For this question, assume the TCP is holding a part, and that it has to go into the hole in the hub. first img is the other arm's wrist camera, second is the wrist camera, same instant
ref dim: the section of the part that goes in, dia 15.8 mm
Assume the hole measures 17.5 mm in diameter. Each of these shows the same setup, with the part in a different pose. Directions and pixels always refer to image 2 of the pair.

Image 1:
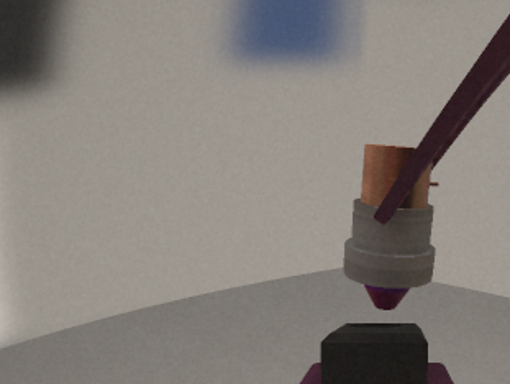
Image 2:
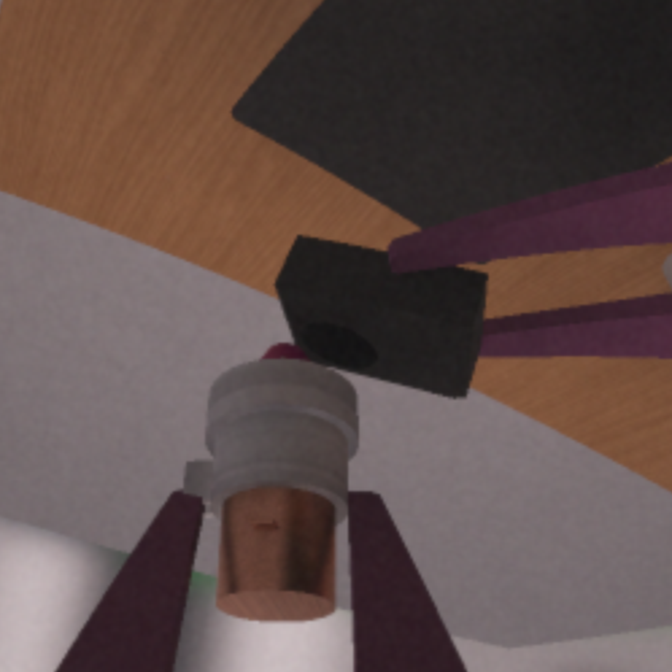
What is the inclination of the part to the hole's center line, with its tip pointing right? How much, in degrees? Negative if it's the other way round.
-17
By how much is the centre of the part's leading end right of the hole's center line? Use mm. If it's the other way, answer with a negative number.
-9.9
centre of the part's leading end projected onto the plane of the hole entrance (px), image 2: (295, 330)

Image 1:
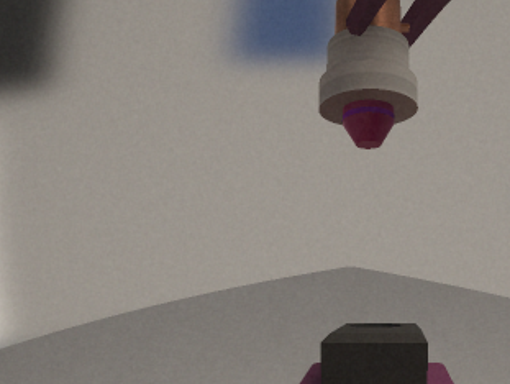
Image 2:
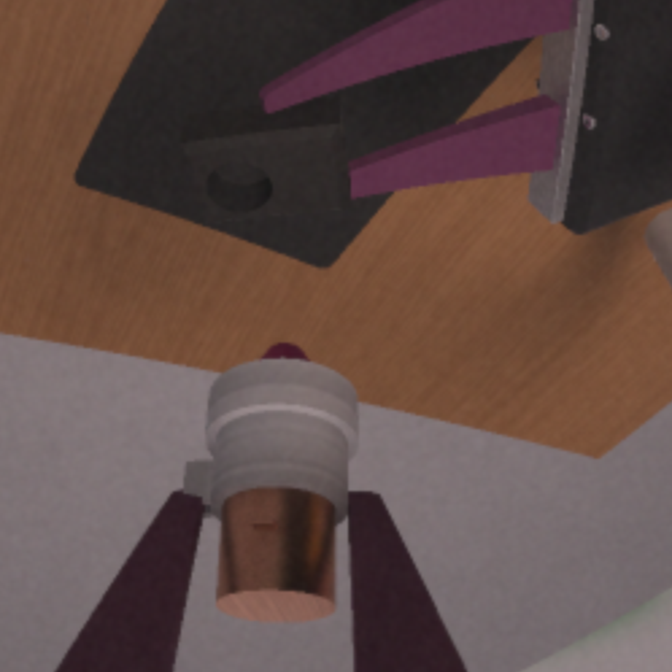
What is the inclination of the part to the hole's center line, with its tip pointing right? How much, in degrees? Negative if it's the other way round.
0
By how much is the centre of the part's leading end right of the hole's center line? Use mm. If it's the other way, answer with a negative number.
14.4
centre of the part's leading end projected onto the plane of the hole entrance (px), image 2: (294, 185)

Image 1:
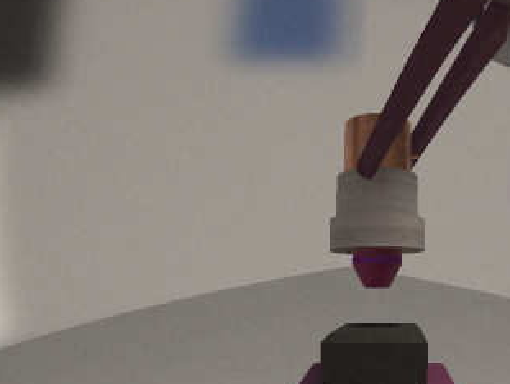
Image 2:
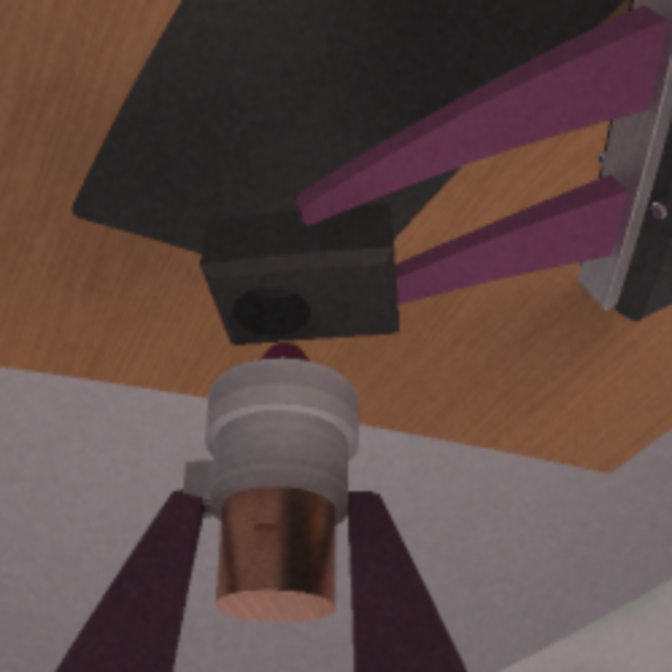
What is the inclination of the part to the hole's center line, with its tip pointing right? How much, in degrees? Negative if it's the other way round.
0
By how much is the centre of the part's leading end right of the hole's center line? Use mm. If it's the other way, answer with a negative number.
3.5
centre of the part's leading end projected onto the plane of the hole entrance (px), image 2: (287, 309)

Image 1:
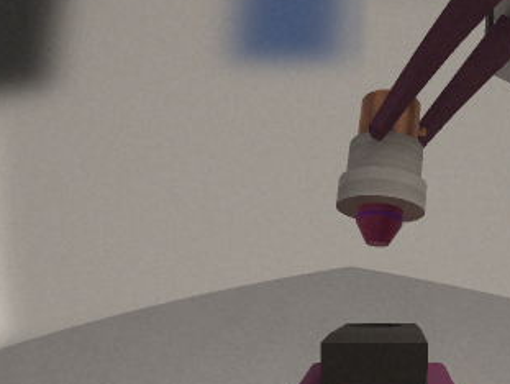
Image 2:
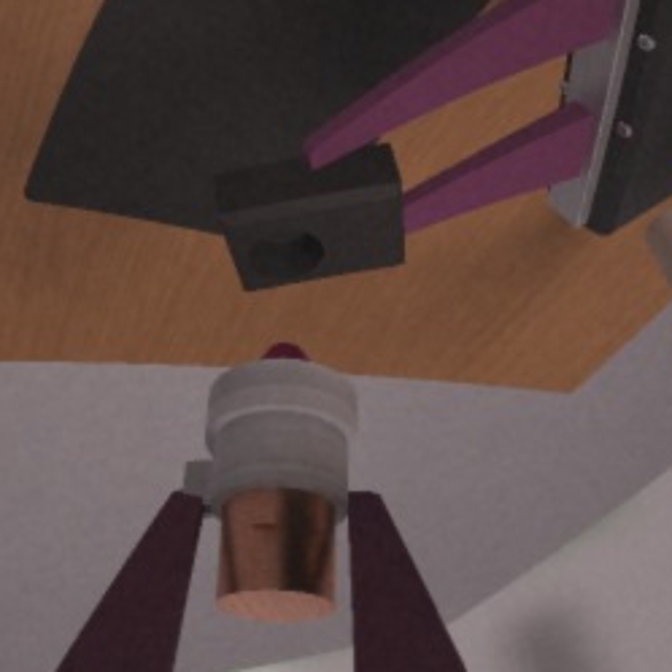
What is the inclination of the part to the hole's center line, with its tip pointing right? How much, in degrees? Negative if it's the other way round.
8
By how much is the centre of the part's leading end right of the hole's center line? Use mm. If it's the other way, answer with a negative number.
-3.1
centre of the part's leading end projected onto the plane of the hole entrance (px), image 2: (272, 257)
